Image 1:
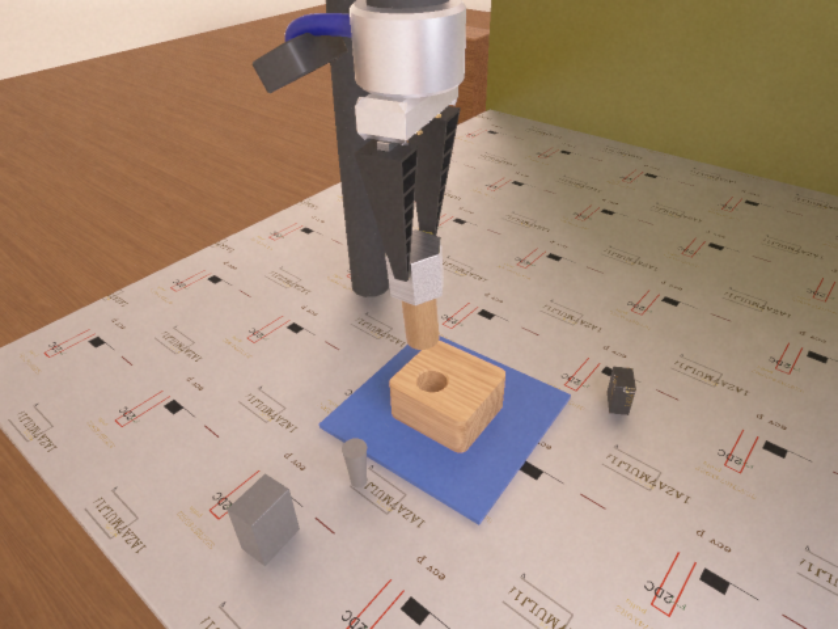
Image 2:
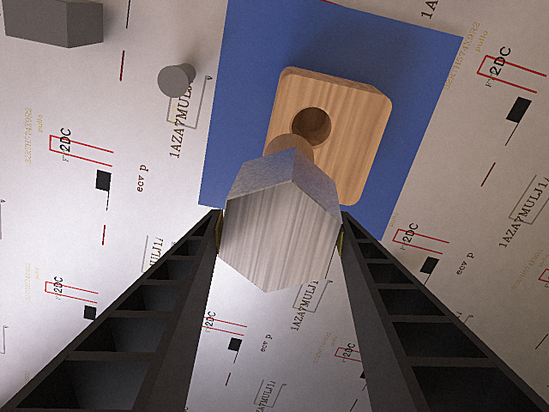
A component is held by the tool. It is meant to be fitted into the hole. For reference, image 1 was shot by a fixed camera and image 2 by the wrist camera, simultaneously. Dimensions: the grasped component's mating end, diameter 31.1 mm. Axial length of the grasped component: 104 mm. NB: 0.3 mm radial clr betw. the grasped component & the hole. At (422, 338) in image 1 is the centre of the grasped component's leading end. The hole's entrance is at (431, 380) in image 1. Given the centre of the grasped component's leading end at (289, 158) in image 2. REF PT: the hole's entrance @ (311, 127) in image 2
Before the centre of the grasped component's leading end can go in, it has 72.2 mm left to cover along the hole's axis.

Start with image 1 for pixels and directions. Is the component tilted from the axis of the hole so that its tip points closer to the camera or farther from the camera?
Farther
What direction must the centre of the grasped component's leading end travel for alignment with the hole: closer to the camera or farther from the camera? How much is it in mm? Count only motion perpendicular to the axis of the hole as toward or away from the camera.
17.9 mm farther
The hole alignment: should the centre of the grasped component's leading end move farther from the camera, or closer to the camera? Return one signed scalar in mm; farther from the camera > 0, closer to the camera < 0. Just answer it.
17.9
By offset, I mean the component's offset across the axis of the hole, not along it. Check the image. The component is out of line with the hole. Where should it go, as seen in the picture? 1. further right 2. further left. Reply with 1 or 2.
1
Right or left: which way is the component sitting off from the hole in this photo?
left
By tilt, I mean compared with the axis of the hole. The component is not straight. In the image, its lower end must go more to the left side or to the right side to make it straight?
left
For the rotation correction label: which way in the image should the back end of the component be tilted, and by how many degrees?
Right, 3°
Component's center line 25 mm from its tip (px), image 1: (420, 318)
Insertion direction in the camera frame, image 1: [0.02, 0.79, 0.62]
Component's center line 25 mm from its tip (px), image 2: (287, 171)
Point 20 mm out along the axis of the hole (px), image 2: (313, 135)
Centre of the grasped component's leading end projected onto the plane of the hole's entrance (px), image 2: (286, 127)
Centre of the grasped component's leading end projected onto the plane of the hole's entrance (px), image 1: (424, 392)
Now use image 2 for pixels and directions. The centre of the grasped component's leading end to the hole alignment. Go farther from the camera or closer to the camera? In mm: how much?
4.4 mm farther
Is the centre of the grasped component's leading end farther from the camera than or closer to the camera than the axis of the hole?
Closer
